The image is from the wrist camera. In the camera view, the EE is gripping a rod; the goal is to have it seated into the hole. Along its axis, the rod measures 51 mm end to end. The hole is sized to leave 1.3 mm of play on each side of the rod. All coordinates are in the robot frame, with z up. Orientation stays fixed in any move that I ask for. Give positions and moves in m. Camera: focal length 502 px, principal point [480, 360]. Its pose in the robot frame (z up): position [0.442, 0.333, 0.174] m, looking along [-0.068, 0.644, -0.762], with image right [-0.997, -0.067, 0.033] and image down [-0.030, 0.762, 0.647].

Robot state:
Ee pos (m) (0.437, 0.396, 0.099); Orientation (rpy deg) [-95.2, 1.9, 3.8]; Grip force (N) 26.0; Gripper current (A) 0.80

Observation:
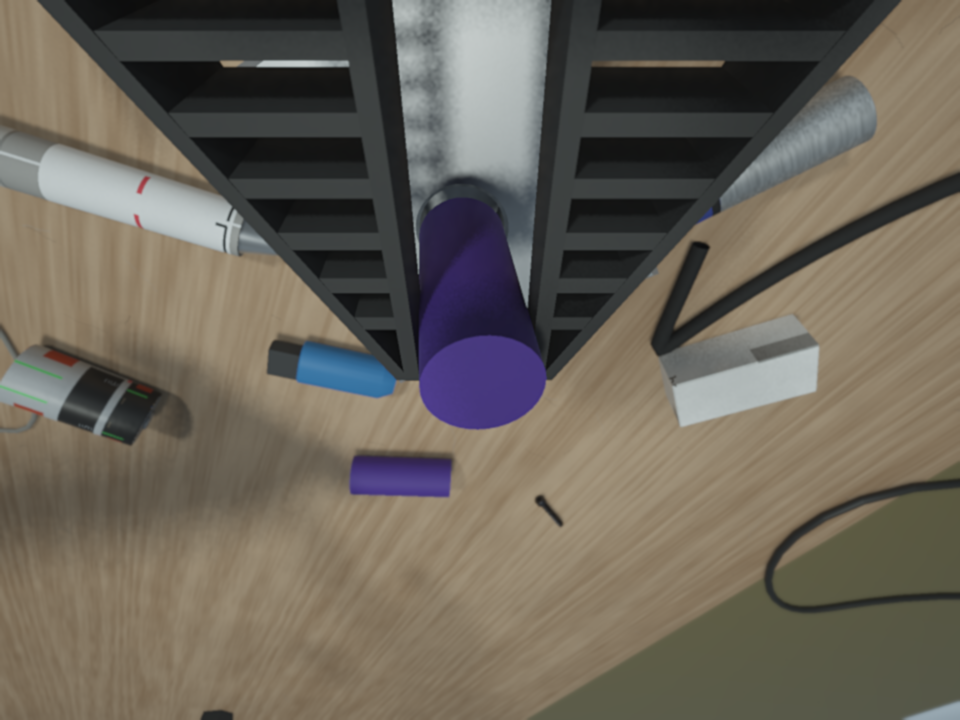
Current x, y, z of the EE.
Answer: (0.437, 0.396, 0.099)
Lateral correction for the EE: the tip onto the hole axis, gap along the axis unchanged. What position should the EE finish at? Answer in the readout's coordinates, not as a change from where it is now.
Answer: (0.437, 0.401, 0.099)
